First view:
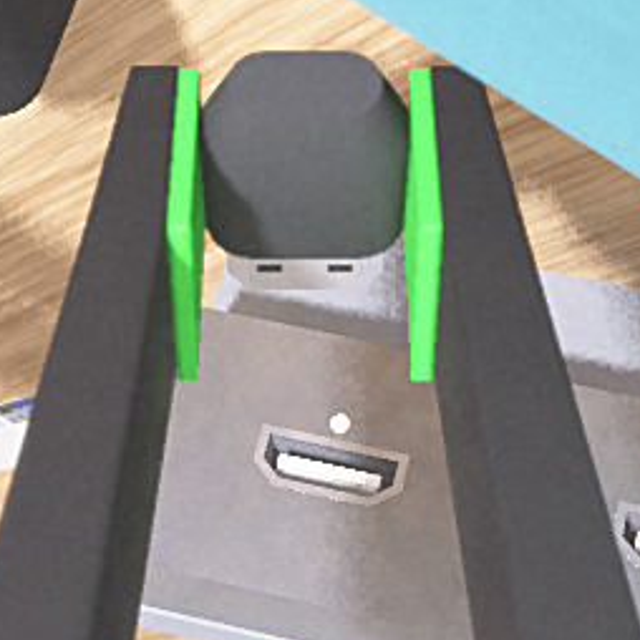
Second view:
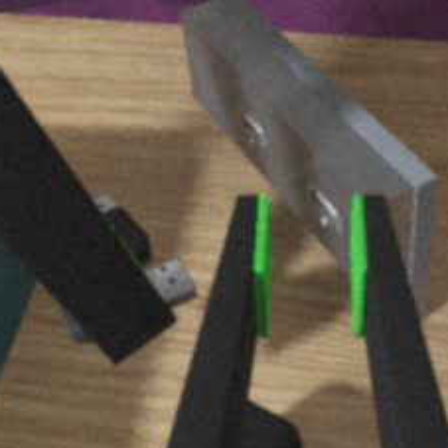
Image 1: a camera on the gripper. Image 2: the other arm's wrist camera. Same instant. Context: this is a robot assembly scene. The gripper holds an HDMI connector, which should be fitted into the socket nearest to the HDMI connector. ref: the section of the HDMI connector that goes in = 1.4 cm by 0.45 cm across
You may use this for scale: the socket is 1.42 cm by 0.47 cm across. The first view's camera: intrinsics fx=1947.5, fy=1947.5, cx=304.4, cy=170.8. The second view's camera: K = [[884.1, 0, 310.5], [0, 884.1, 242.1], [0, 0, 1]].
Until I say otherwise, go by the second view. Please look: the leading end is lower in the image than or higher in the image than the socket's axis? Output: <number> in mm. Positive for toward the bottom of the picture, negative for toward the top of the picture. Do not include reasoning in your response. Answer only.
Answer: 2
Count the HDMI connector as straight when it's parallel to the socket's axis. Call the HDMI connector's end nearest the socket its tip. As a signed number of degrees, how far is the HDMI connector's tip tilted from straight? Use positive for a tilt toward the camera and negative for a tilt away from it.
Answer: +2°
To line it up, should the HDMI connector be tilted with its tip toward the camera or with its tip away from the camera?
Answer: Tilt it 2° with its tip away from the camera.
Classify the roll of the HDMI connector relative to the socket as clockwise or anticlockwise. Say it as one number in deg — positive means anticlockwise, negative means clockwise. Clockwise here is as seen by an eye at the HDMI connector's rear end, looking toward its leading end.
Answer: 14
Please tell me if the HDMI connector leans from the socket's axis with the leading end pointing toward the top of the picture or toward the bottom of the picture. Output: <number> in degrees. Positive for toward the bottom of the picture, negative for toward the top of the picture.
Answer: 2
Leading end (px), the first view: (304, 269)
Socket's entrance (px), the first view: (328, 467)
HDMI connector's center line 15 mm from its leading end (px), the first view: (304, 181)
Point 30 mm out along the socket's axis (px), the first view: (319, 335)
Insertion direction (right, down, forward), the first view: [0.04, 0.54, 0.84]
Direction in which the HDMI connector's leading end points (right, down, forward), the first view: [0.00, 0.53, 0.85]
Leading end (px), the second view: (186, 275)
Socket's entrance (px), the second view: (324, 206)
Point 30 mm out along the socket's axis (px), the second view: (218, 252)
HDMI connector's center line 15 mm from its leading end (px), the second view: (127, 300)
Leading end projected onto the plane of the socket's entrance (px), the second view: (327, 213)
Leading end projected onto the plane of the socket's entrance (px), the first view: (318, 452)
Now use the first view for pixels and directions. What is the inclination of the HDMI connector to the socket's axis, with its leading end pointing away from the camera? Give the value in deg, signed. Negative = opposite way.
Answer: 1
